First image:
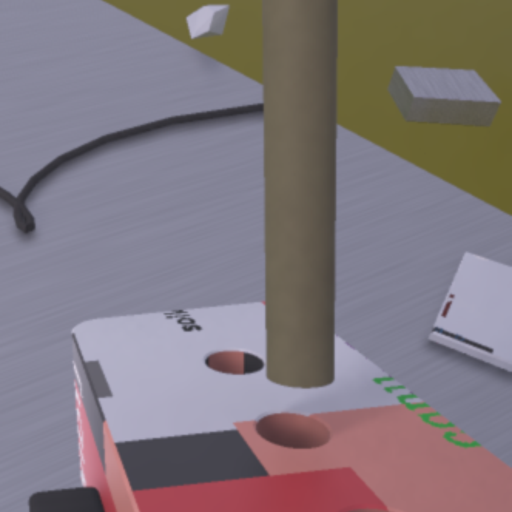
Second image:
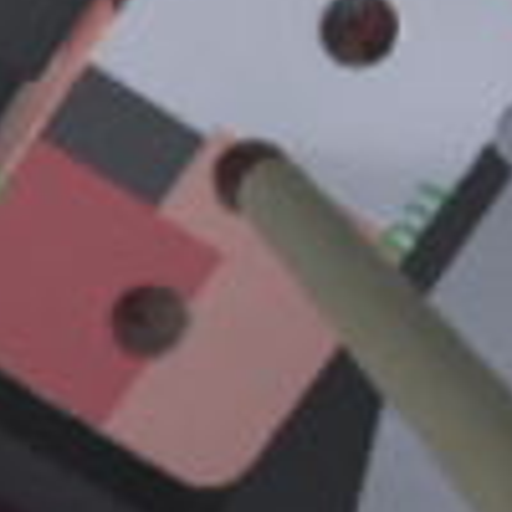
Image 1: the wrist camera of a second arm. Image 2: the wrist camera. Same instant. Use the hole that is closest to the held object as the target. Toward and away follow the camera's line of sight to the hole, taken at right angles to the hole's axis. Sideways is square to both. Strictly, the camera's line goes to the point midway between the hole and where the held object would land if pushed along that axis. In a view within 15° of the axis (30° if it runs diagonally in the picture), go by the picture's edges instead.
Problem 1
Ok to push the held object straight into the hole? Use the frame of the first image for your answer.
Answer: No. Tilt the held object's back end 2.4° right and 6.7° towards the camera, pivoting on its tip. Move the held object 1.2 mm towards the camera. Then push it straight in.
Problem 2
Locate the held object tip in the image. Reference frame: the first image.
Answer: [299, 376]
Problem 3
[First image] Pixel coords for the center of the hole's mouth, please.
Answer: [292, 428]
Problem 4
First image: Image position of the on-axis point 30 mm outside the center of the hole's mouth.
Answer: [306, 121]
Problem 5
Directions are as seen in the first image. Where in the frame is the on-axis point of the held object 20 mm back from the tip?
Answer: [299, 172]
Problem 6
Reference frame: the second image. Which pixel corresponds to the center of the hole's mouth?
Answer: [253, 178]
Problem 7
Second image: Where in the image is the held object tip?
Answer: [275, 194]
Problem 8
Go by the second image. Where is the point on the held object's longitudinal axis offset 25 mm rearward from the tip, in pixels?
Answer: [343, 274]
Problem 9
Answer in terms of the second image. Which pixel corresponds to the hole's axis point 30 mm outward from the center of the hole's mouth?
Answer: [297, 309]
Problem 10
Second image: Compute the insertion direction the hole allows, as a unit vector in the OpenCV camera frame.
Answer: [-0.06, -0.24, 0.97]
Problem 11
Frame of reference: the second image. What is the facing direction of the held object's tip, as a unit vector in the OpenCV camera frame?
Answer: [-0.14, -0.15, 0.98]
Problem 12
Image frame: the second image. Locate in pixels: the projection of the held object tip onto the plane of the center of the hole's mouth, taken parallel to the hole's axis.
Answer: [268, 175]
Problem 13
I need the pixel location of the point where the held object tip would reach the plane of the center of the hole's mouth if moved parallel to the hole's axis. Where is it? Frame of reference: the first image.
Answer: [297, 422]
